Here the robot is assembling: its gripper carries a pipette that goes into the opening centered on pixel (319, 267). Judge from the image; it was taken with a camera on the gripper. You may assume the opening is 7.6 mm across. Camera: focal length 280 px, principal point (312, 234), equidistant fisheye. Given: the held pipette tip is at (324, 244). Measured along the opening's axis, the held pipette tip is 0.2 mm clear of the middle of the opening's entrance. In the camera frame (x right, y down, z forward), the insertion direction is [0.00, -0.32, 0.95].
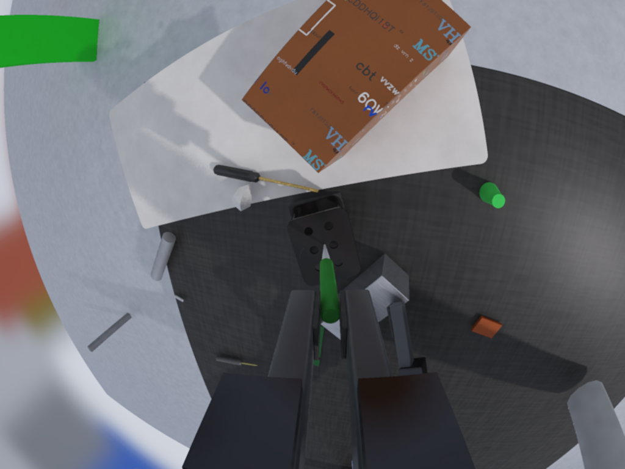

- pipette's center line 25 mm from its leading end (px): (325, 253)
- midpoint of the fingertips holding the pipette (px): (330, 305)
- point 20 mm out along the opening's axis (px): (320, 277)
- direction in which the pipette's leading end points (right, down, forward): [0.02, -0.22, 0.98]
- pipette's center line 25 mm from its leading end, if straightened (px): (326, 256)
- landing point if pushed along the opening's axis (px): (324, 244)
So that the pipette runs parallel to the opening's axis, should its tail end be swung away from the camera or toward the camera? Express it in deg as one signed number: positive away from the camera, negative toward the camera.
6.1
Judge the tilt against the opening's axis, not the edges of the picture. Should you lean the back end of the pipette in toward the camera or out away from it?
away
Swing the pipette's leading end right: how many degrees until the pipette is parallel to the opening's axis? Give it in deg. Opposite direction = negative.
-0.8
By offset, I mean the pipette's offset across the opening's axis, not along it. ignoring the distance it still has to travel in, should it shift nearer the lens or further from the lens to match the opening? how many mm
further from the lens, 21.3 mm
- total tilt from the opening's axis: 6.2 deg
